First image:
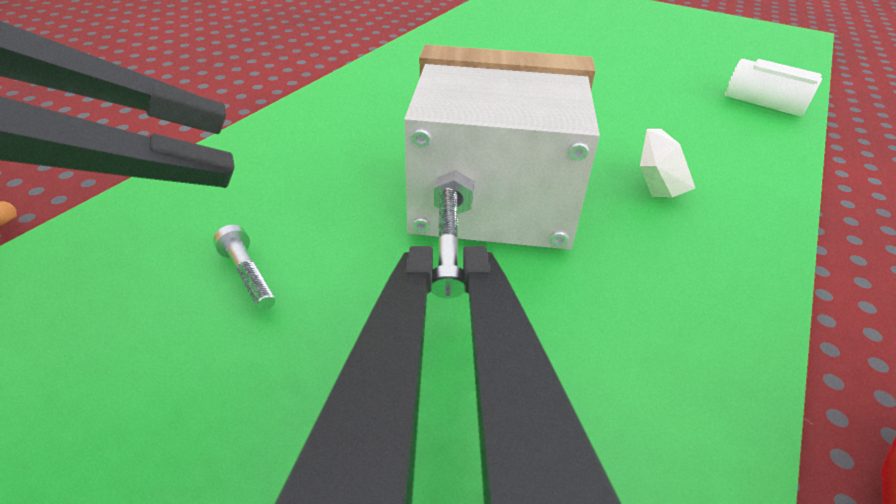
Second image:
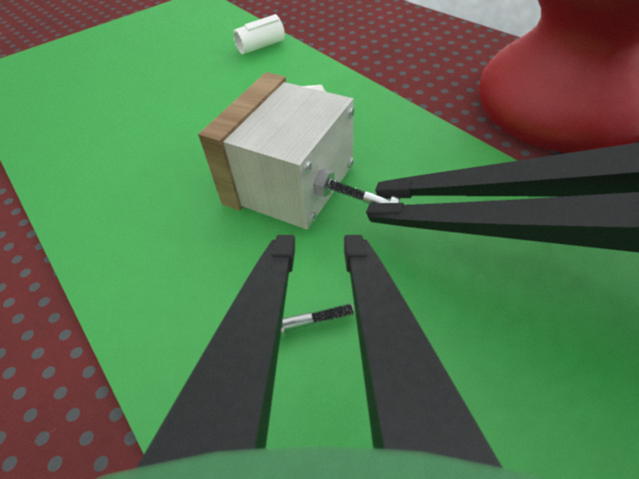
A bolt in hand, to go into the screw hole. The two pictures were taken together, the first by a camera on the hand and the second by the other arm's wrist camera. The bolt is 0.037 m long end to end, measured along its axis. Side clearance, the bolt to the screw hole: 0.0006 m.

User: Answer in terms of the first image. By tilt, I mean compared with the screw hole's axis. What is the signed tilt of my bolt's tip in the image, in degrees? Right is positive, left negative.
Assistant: -8°
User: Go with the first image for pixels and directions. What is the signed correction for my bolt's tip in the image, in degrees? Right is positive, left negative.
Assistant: 8°
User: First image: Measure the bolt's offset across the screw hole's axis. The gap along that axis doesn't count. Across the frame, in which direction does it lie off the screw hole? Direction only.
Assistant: left
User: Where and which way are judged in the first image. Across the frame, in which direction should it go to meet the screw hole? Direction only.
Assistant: right
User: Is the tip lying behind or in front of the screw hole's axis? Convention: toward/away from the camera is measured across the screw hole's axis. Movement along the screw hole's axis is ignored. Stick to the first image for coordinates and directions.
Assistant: In front
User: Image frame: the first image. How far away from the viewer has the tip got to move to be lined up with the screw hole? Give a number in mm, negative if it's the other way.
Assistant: 2.1
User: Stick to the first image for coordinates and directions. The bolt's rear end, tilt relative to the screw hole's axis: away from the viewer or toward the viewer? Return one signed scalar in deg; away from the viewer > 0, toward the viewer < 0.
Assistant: 10
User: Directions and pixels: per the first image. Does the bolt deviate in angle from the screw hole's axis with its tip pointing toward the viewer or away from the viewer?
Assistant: Toward
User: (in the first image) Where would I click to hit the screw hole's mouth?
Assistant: (452, 198)
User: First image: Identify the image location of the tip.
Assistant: (448, 194)
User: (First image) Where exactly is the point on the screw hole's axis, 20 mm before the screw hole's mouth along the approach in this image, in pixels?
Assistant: (445, 236)
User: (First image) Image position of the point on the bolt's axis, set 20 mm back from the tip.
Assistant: (448, 241)
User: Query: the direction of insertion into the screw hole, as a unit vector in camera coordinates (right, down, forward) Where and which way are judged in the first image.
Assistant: [0.12, -0.65, 0.75]
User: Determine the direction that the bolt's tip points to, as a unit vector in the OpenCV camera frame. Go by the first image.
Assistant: [0.00, -0.79, 0.61]
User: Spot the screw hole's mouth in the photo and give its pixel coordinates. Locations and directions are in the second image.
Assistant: (329, 184)
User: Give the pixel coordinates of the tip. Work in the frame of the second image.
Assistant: (329, 183)
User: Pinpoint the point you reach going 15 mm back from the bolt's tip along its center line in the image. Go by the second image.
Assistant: (355, 193)
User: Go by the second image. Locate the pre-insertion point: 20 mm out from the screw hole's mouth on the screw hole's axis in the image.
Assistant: (364, 195)
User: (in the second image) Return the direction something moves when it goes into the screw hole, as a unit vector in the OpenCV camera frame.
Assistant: [-0.88, -0.33, 0.33]
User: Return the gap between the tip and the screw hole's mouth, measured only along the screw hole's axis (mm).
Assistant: 0.8
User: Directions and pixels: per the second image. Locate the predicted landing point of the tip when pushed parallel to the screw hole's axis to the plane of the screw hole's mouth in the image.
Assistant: (327, 183)
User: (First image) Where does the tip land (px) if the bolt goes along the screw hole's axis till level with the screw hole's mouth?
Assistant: (448, 192)
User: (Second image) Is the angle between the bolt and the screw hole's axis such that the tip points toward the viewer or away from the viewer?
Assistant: Toward
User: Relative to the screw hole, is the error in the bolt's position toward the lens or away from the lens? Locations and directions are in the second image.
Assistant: Toward the lens
